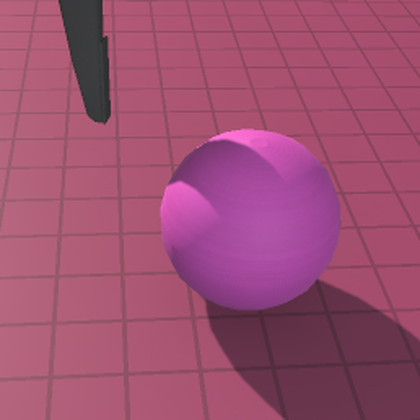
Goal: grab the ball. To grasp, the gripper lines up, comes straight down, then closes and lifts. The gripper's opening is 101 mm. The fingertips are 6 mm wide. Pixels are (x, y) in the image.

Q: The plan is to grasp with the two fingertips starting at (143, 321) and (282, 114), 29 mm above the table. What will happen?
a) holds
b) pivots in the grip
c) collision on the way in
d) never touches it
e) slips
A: a
